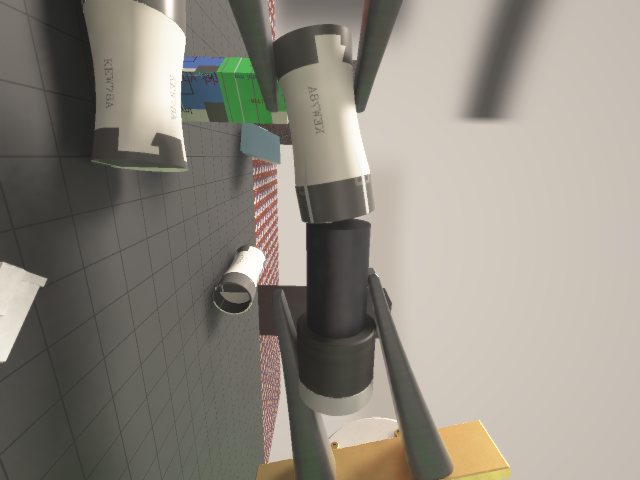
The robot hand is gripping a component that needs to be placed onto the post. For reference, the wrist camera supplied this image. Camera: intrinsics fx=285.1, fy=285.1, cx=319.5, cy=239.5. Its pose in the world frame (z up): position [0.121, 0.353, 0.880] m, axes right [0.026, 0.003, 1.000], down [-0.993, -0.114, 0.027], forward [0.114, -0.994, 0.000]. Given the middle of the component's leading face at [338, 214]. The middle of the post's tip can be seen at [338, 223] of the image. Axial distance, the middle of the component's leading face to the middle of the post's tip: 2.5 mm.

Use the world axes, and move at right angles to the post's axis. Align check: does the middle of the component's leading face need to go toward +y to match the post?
Yes
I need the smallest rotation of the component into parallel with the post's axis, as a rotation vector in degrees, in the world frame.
[4, -10, 0]
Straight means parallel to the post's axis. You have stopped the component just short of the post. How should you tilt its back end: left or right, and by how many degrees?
Right, 10°
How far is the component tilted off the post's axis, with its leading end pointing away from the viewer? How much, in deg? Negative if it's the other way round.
1
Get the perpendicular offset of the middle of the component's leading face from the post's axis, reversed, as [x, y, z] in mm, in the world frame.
[-1.5, 3.8, -0.1]
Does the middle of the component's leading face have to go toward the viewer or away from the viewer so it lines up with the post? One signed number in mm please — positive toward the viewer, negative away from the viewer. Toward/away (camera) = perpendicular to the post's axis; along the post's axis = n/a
4.1
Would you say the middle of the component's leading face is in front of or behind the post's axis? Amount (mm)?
Behind, 4.1 mm
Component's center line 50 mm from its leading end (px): [312, 60]
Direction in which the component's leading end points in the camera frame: [0.18, 0.95, 0.25]
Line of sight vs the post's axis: 79°
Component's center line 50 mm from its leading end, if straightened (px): [341, 57]
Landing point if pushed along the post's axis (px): [337, 220]
